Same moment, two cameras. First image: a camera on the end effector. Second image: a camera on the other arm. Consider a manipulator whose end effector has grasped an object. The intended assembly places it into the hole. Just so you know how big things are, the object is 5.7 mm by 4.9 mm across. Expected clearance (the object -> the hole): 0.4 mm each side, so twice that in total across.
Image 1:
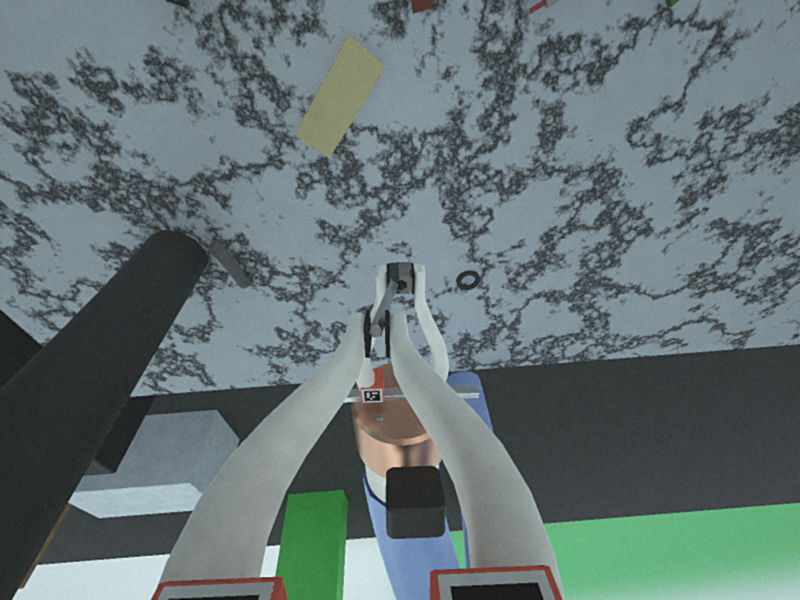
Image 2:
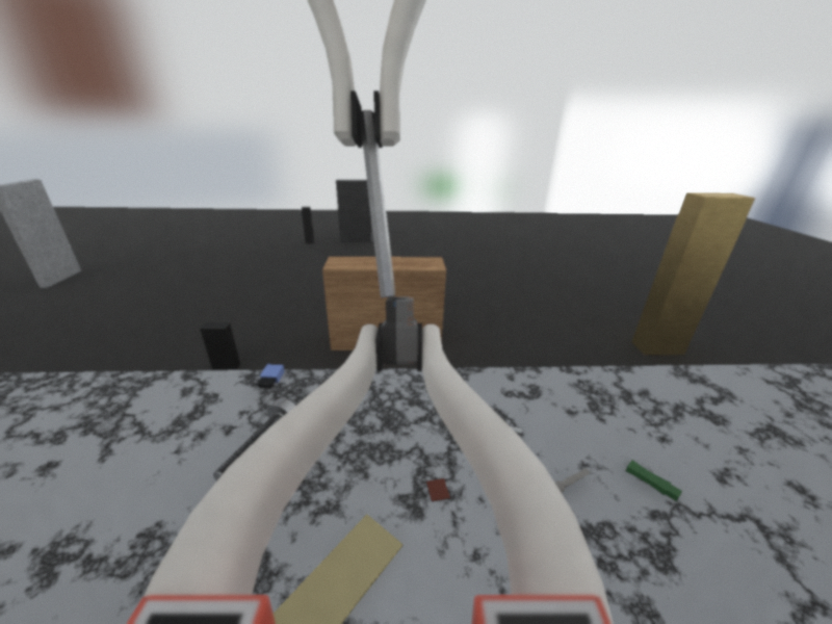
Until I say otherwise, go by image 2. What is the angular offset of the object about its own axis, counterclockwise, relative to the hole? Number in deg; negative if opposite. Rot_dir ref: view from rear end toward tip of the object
-14.5
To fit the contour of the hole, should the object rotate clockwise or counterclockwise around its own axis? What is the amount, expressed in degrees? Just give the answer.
14.5° counterclockwise
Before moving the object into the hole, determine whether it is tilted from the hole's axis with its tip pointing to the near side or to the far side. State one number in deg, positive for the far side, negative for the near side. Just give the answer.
-5.9
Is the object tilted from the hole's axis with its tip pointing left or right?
Right
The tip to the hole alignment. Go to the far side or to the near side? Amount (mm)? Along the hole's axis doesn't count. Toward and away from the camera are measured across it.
0.5 mm to the near side
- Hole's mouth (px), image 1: [401, 285]
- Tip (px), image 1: [393, 285]
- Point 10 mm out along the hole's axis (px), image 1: [401, 291]
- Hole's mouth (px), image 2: [399, 298]
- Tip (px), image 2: [388, 297]
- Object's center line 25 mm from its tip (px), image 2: [380, 230]
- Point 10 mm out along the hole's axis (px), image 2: [399, 271]
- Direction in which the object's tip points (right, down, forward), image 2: [0.11, 0.99, 0.06]
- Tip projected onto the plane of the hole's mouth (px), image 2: [388, 298]
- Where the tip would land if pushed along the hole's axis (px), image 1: [393, 285]
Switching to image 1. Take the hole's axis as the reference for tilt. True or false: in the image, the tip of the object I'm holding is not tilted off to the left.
True
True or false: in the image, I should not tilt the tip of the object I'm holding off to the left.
False
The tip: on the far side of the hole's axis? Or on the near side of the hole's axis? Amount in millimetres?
0.5 mm to the near side
